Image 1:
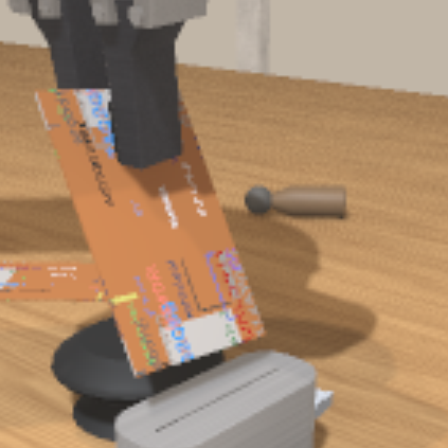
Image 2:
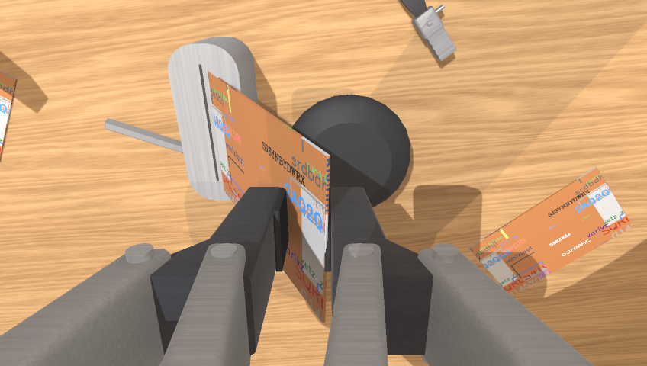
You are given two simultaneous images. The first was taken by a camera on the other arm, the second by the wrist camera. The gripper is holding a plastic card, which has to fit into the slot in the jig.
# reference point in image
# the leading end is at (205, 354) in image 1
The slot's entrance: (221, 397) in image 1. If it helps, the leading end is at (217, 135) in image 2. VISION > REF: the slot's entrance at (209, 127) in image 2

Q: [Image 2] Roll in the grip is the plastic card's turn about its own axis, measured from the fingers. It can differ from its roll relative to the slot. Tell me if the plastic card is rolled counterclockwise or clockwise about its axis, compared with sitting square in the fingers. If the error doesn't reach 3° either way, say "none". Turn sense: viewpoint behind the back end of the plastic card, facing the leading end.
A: none
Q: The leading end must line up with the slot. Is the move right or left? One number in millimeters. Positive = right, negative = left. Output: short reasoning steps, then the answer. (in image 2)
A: Leading end at (217, 135), slot at (209, 127)
Gap along the axis ≈ 12.3 mm
Pushed straight in, it lands at (224, 127)
Its miss has a component of 15.1 px right
Scale that way ≈ 2.22 px/mm
Offset = 15.1 / 2.22 = 6.8 mm
So: -6.8
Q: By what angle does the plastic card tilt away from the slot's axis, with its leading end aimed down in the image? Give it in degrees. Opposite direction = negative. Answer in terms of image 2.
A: -4
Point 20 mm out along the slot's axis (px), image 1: (221, 338)
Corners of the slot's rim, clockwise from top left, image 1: (157, 429), (275, 369), (277, 370), (159, 430)
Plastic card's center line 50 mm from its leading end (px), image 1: (150, 200)
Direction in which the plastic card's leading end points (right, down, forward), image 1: [0.33, 0.94, 0.01]
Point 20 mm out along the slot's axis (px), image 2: (195, 141)
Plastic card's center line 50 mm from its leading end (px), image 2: (267, 188)
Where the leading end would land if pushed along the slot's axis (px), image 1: (206, 390)
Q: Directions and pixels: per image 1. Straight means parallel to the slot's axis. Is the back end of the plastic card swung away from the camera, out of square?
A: Yes
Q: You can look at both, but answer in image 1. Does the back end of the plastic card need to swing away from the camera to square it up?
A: No
